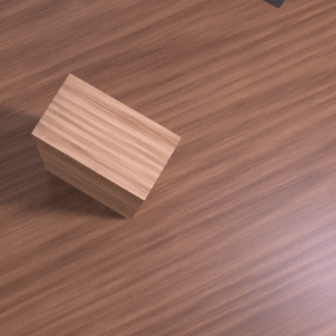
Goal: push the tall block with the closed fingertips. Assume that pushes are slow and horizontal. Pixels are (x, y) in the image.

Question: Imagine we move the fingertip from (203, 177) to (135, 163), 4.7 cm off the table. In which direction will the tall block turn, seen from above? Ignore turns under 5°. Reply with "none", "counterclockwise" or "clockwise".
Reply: none
